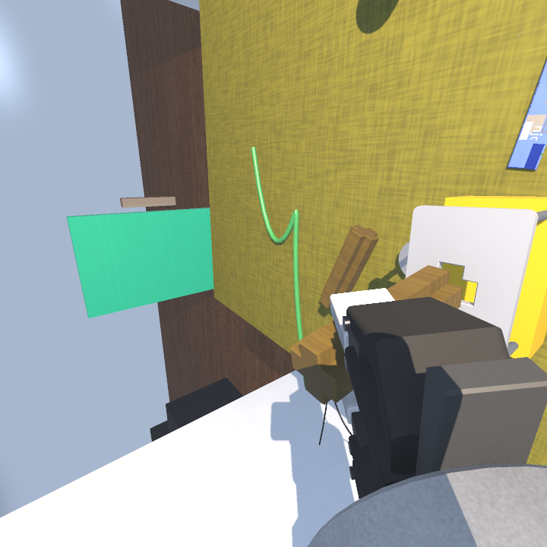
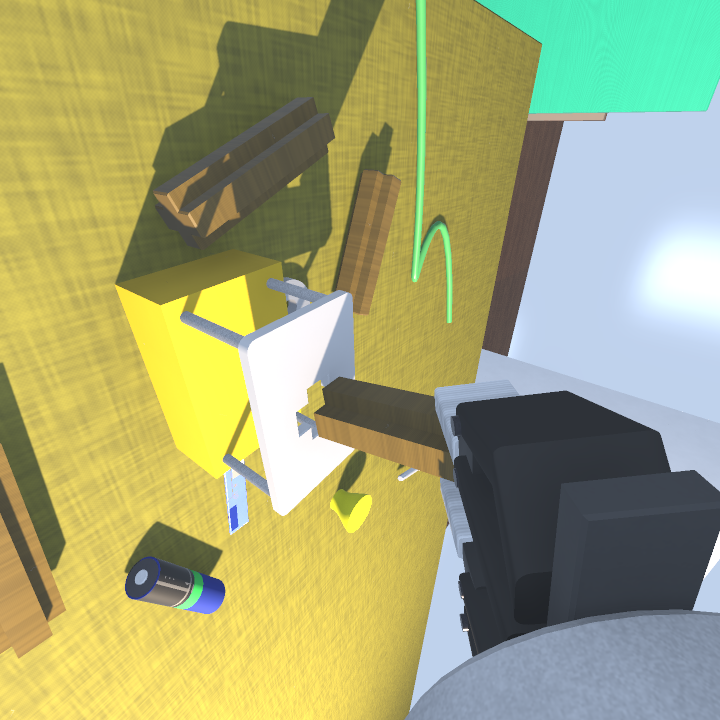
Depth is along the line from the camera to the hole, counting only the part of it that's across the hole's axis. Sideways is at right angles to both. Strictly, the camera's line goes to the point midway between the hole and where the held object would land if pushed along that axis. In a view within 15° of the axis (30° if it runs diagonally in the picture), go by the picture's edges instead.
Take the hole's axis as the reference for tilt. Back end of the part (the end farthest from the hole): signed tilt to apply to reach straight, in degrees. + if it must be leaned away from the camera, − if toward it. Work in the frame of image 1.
-9°

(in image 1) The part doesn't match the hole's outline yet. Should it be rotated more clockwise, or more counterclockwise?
It should be rotated more counterclockwise.

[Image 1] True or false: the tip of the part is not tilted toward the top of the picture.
False

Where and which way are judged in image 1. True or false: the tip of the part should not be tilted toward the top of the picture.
True

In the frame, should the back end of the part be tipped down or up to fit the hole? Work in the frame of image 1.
up

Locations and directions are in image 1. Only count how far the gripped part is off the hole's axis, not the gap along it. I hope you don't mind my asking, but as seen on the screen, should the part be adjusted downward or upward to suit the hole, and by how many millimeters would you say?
Downward, 2 mm

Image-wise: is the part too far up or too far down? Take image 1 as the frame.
Too far up

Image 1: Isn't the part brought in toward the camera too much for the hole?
No

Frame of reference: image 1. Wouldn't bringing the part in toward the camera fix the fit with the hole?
Yes
